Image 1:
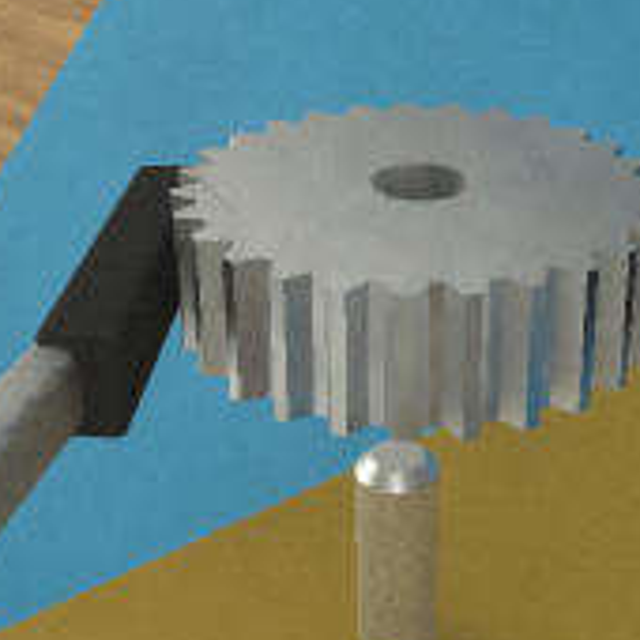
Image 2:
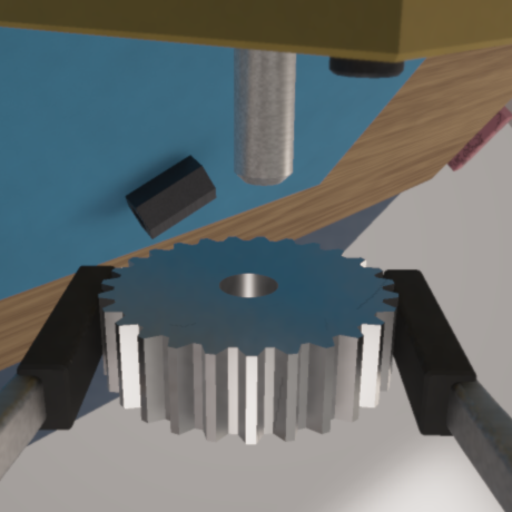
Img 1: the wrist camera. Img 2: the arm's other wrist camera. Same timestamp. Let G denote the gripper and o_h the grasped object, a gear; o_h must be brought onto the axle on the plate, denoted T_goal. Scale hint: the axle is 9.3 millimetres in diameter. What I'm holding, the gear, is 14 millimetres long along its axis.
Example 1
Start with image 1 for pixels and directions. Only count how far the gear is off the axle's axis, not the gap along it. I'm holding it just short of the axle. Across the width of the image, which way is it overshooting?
To the right.

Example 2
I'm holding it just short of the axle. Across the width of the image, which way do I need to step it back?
To the left.
